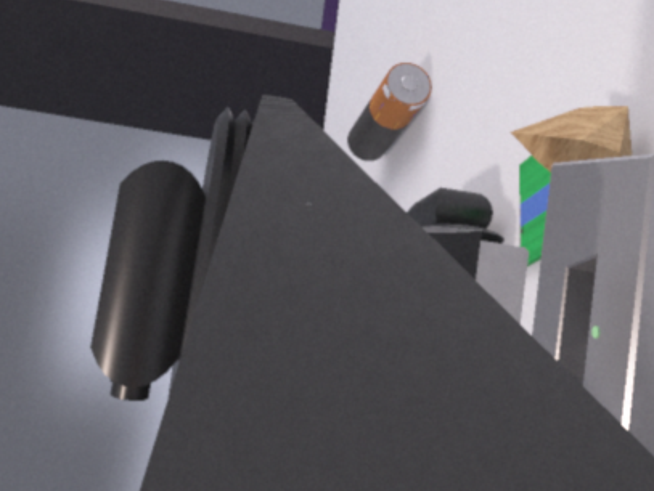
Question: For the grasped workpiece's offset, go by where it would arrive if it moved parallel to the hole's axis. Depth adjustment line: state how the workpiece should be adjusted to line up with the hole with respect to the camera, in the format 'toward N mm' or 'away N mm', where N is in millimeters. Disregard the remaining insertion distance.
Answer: toward 2 mm
